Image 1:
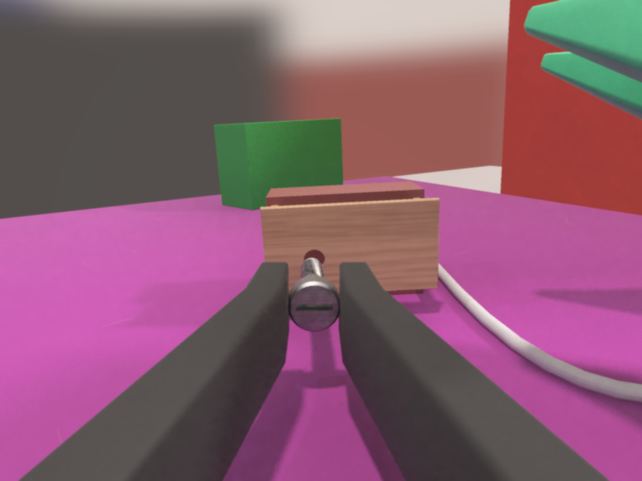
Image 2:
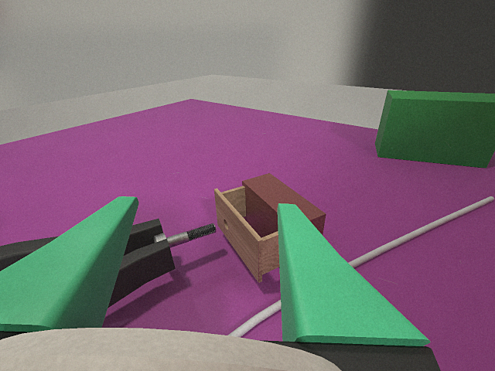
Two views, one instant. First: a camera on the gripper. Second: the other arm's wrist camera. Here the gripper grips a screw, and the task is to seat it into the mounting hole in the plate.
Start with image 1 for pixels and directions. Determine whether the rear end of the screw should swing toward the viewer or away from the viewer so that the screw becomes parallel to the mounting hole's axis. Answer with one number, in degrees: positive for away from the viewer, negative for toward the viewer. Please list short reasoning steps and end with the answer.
If it were straight, the screw would be seen about 18° from end-on
It's seen about 15° from end-on
Its rear end leans 18 - 15 = 3° toward the viewer, so its tip points away from the viewer
Answer: 3

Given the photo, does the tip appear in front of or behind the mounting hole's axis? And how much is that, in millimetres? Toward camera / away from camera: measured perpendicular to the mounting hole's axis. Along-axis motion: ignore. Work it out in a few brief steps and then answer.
Image 1: tip at (311,267), mounting hole at (314,259)
Image 2: tip at (214,227), mounting hole at (225,224)
Let g be the gap along the axis, d the offset away from image 1's camera, and s the offset to the right in image 1
s ≈ -1.1 mm
In image 1 it looks 3.0 mm out along the axis: 0.29 g + 0.96 d + 0.01 s = 3.0
In image 2 it looks 9.2 mm out along the axis: 0.96 g + 0.2 d - 0.21 s = 9.2
Solving: g = 9.3 mm, d = 0.3 mm
Answer: 0.3 mm behind

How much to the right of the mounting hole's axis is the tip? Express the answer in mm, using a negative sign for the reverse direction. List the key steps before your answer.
Tip at (311,267), mounting hole at (314,259)
Gap along the axis ≈ 9.4 mm
Pushed straight in, it lands at (311,260)
Its miss has a component of 2.8 px to the left
Scale that way ≈ 2.52 px/mm
Offset = 2.8 / 2.52 = 1.1 mm
Answer: -1.1

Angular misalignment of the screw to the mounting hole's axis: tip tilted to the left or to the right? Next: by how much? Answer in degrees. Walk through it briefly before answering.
Tip at (311,267)
30 mm back along its center line: (313,292)
If it were straight, that would be at (311,297)
The difference has a component of 1.5 px to the right
At about 3.19 px/mm, that's 1.5 / 3.19 = 0.5 mm
Its rear end leans asin(0.5 / 30) = 1° that way, so its tip points to the left
Answer: 1 deg left
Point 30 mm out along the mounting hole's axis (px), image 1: (315,285)
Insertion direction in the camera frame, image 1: [-0.01, -0.25, 0.97]
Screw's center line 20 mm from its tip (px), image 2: (189,235)
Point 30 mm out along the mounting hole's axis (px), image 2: (188,237)
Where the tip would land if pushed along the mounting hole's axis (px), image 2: (225,223)
